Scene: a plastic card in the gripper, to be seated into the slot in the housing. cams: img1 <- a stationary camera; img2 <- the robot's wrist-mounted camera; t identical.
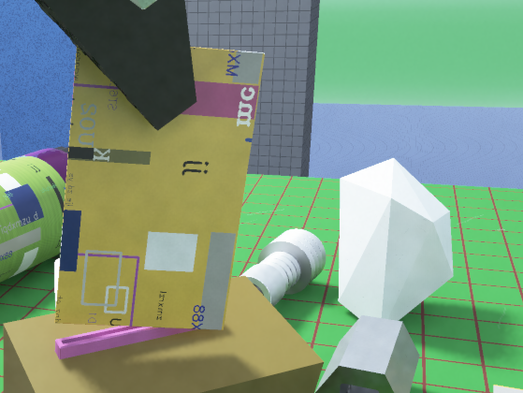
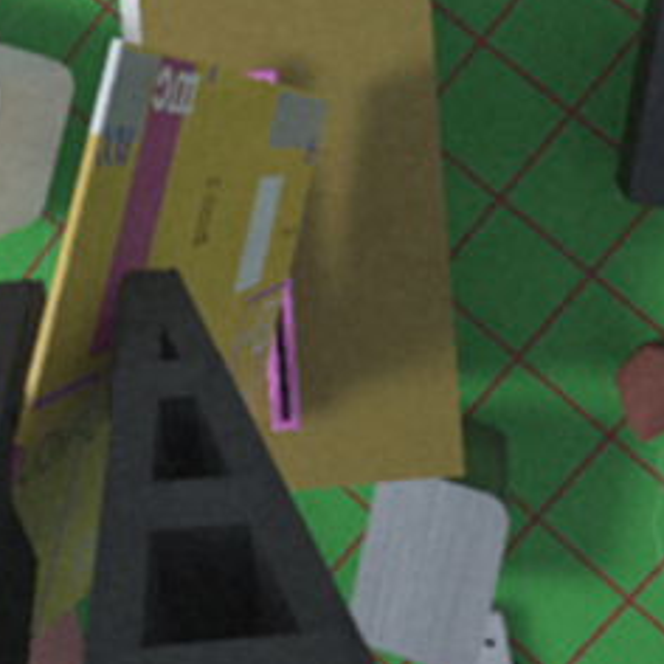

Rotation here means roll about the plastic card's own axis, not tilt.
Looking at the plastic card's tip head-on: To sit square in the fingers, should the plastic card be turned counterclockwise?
no
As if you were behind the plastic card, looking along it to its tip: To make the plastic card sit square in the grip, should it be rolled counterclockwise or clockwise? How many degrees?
counterclockwise, 18°
